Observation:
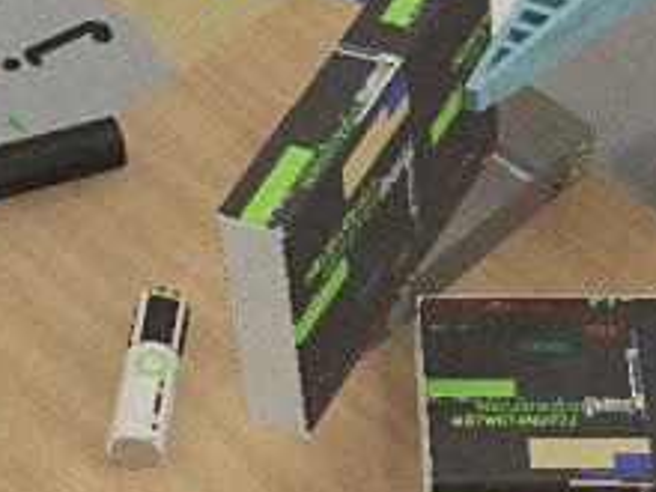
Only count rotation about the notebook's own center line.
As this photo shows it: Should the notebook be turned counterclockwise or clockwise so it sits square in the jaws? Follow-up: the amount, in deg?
4° clockwise

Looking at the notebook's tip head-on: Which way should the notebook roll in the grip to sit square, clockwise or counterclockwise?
clockwise

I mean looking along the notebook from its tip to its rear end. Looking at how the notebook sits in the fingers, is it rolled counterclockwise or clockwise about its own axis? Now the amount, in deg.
4° counterclockwise
